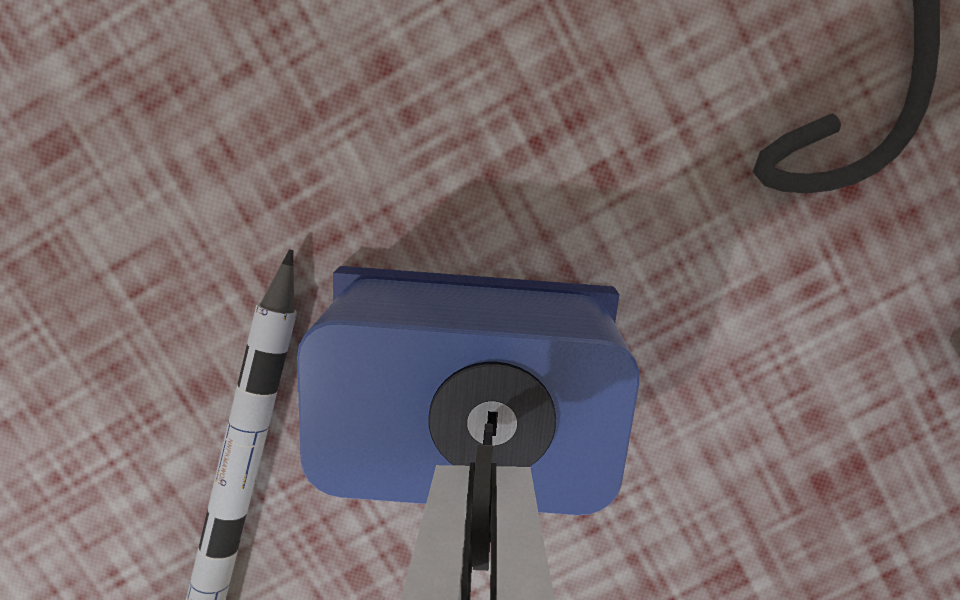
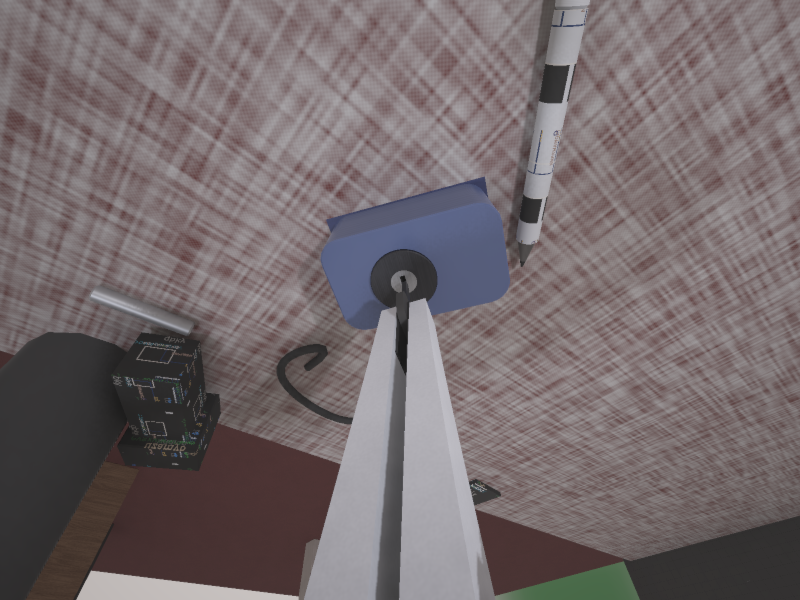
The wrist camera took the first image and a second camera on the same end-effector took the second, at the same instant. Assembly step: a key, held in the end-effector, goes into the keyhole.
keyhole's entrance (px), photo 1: (492, 423)
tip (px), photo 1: (488, 427)
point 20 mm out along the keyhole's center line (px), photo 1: (491, 472)
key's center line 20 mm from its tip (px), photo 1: (485, 476)
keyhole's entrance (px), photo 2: (403, 282)
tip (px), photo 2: (405, 284)
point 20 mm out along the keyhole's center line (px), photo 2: (403, 304)
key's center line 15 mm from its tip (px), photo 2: (406, 300)
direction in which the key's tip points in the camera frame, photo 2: [-0.03, -0.51, 0.86]
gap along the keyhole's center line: 2.2 mm
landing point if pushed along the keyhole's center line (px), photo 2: (405, 282)
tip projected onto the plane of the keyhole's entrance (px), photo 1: (489, 422)
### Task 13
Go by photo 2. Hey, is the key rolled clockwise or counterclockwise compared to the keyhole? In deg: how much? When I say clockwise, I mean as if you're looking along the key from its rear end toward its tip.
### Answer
4 deg counterclockwise
